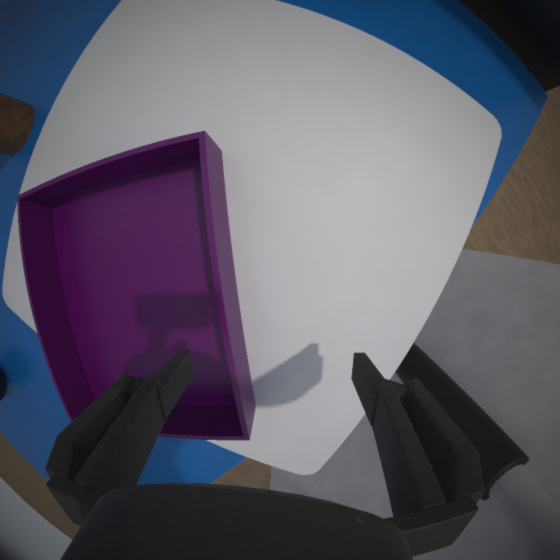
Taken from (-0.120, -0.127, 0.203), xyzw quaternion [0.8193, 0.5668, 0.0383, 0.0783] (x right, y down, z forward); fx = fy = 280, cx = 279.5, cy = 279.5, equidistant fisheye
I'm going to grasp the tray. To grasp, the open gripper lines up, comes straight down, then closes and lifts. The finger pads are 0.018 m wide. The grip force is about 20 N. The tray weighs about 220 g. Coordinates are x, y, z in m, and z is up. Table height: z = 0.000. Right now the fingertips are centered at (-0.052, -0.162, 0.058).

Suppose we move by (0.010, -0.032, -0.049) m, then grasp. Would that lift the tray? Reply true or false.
true

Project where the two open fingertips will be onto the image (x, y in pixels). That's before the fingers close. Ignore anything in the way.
(182, 357) and (302, 361)

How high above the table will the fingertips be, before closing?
0.010 m

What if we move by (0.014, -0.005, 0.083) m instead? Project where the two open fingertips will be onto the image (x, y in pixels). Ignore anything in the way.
(138, 486) and (391, 497)

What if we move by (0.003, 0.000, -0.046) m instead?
(212, 340) and (340, 341)

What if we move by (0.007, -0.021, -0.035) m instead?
(186, 357) and (316, 361)

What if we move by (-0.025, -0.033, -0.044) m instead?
(159, 320) and (284, 323)

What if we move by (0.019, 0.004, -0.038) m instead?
(223, 361) and (353, 361)

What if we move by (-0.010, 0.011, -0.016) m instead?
(207, 335) and (359, 335)

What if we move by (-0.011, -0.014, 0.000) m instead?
(165, 353) and (325, 358)
